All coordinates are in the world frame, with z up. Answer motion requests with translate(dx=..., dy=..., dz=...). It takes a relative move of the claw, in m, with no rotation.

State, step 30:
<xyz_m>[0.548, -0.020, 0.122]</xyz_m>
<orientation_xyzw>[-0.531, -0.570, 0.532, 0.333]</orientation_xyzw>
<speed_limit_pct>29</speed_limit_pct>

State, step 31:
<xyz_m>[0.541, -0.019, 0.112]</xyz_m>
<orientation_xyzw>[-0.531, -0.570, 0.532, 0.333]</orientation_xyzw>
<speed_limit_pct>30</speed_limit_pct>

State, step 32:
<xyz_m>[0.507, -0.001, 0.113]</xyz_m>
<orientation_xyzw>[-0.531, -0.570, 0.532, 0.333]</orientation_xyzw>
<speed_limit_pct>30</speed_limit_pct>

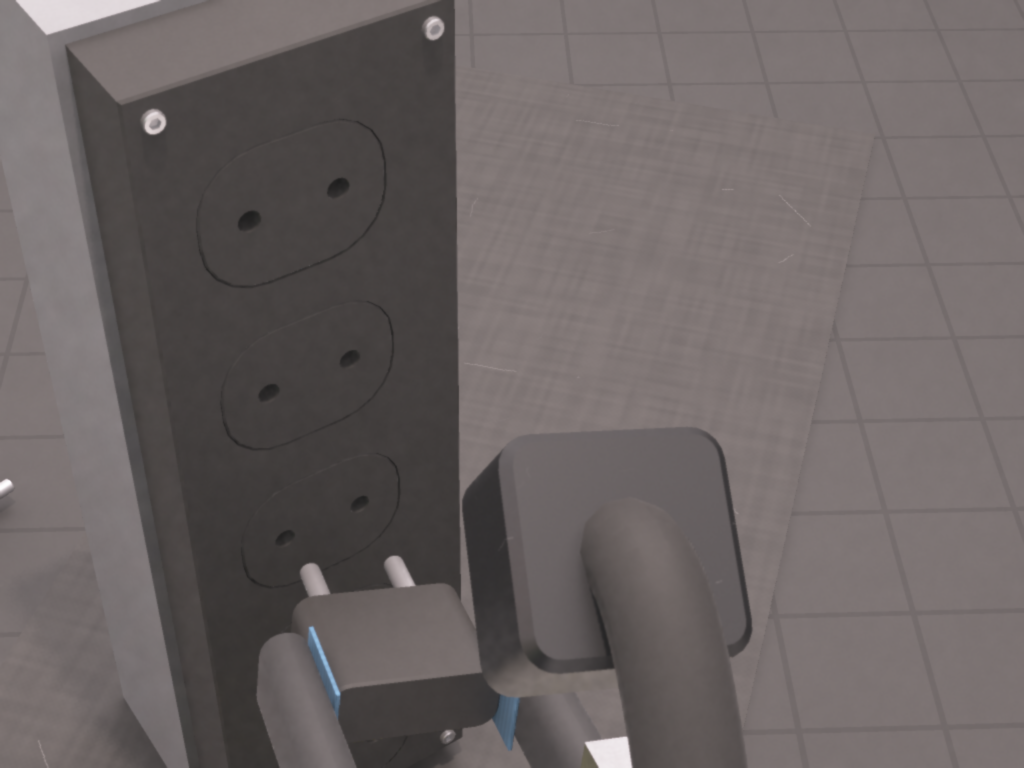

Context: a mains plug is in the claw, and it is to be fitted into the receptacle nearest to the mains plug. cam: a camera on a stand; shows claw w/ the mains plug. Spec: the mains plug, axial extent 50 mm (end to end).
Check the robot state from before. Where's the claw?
[0.507, -0.001, 0.113]
